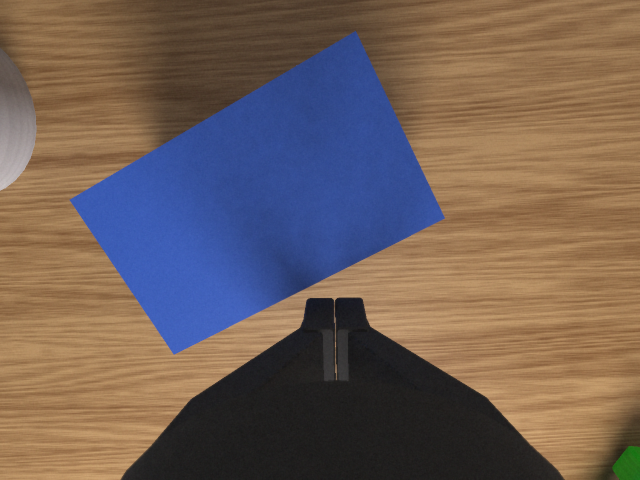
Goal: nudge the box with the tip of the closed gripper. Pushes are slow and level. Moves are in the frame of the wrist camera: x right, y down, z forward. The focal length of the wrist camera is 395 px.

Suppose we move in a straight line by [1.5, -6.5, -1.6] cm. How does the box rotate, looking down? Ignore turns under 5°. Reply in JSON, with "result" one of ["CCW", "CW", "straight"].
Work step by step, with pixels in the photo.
The push goes from [335, 323] to [388, 112].
In the photo, it goes mostly up.
The center of mass is at [272, 195]. Projected to the push's height, it's at [265, 201].
The push's line passes right of the center of mass.
Pushing up, right of the center of mass, turns it counterclockwise.
Answer: {"result": "CCW"}

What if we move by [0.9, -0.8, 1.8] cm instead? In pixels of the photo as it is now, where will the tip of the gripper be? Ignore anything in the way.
[355, 292]

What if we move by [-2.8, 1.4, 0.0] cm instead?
[249, 366]
